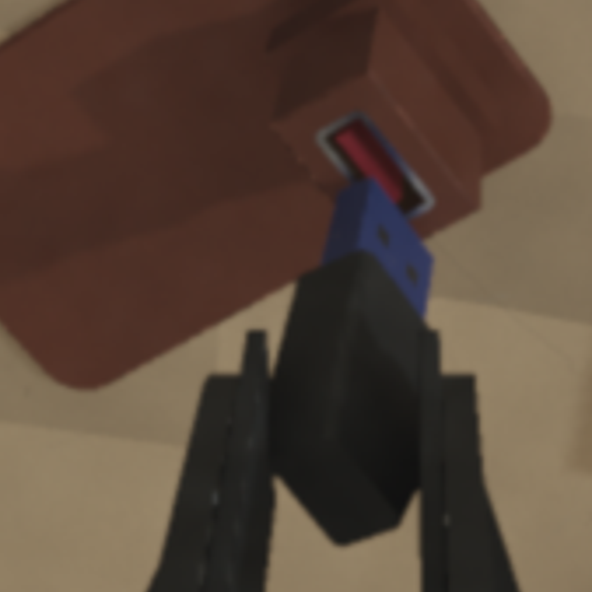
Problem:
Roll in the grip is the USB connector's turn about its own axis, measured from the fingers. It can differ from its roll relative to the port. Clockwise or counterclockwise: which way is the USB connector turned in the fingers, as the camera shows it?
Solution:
counterclockwise

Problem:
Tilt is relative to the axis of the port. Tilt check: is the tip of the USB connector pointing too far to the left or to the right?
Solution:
right

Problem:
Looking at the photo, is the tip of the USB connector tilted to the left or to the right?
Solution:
To the right.

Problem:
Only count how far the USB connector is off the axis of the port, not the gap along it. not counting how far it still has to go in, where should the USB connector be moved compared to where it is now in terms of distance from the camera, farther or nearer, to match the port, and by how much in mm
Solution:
nearer, 6.1 mm

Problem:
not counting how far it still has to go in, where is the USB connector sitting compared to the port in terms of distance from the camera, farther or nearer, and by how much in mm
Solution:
farther, 6.1 mm

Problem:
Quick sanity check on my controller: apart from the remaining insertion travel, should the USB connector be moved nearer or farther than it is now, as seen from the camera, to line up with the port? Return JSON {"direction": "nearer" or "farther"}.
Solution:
{"direction": "nearer"}

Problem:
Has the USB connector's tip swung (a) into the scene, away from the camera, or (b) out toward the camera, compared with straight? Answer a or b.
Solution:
b

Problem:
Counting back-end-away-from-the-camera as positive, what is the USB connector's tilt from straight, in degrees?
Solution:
3.5 degrees

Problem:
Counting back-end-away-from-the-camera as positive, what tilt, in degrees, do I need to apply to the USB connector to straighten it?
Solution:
-3.5 degrees

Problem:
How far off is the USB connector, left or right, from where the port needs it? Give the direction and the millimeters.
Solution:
1.9 mm right

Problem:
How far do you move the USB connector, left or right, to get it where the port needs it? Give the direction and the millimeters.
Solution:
1.9 mm left

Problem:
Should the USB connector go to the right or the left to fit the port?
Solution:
It should go to the left.
